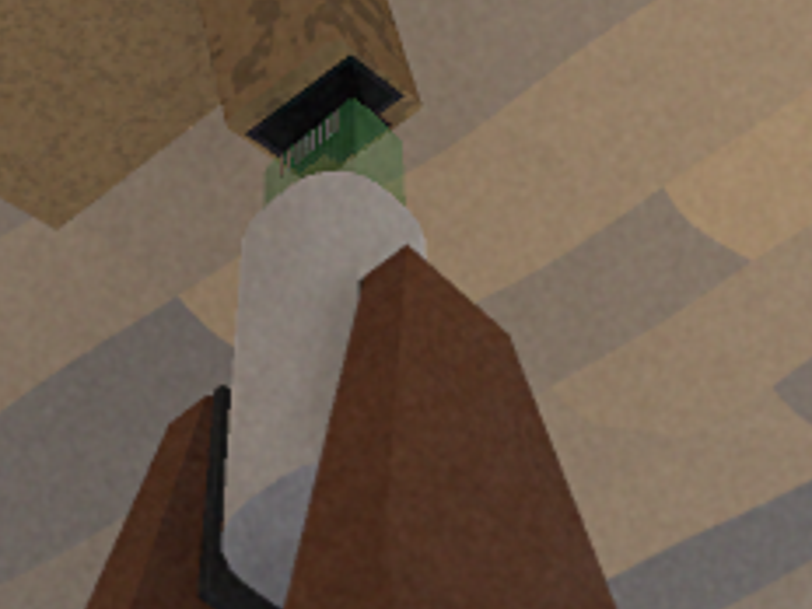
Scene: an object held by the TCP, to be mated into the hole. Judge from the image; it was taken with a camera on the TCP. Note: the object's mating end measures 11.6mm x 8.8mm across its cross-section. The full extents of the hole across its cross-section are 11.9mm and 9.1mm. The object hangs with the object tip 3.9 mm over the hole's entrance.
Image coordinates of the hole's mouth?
[324, 114]
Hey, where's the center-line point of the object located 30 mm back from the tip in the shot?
[333, 349]
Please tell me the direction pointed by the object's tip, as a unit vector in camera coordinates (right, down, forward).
[0.01, -0.59, 0.81]
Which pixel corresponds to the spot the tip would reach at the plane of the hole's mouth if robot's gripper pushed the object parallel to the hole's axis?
[325, 124]
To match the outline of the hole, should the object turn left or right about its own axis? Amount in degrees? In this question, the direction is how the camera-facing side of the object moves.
Right, 2°
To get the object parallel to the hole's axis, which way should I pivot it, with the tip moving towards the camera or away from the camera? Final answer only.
Towards
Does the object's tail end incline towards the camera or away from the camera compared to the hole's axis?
Towards
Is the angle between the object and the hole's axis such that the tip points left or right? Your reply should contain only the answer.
Right
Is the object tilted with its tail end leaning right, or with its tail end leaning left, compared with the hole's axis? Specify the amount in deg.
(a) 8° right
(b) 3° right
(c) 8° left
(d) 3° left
c
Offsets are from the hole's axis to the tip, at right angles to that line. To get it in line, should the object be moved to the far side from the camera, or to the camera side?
To the camera side, 1 mm.
